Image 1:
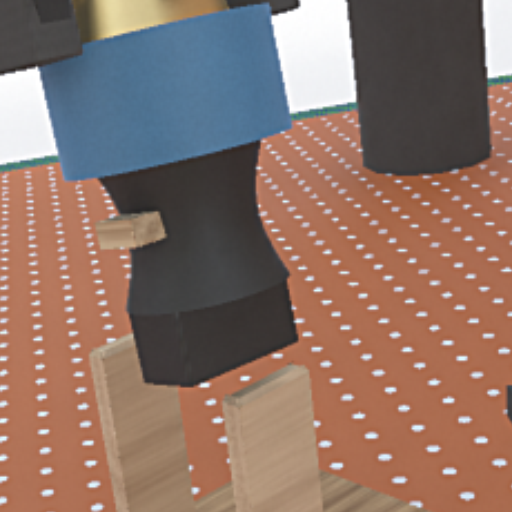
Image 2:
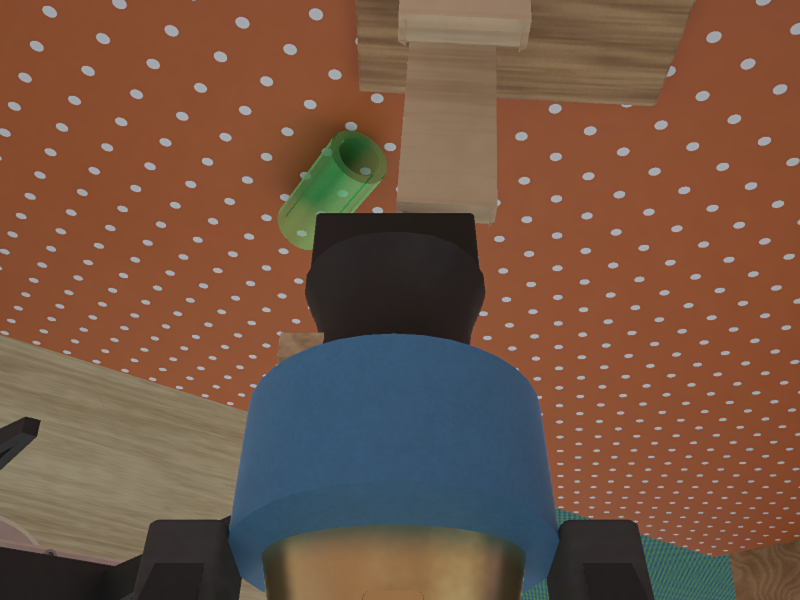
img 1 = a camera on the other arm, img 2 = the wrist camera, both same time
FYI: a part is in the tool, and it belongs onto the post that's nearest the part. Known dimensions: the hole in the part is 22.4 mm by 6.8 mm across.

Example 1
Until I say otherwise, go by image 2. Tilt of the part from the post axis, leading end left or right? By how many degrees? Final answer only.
Left, 3 degrees

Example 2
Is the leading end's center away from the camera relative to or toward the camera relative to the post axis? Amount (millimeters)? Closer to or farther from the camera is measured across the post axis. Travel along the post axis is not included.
Toward, 1.3 mm

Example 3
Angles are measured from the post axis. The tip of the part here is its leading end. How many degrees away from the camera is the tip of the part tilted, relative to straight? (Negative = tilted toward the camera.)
11°

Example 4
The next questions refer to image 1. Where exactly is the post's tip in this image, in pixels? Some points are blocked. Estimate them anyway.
(265, 380)

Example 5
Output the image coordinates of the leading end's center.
(222, 362)

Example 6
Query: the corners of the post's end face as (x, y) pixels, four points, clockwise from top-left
(221, 395), (290, 360), (307, 365), (238, 401)

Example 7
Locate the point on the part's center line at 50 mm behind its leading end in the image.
(171, 122)

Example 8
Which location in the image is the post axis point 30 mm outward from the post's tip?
(250, 247)

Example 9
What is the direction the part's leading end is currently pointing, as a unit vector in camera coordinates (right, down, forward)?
[0.23, 0.95, 0.21]

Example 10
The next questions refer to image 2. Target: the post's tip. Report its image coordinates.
(445, 217)

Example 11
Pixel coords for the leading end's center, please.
(395, 241)

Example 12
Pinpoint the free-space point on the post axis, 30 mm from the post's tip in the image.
(441, 341)

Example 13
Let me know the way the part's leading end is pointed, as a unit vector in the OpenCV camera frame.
[0.00, -0.73, 0.68]

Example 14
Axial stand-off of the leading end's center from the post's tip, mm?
7.9 mm

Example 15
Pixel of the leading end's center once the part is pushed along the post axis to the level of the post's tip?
(397, 210)

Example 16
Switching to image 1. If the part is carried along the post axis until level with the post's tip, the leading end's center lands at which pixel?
(226, 396)

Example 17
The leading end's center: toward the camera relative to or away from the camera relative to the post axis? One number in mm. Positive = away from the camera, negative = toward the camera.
-5.8

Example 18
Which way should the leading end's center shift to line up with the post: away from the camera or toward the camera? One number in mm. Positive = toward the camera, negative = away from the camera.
-5.8
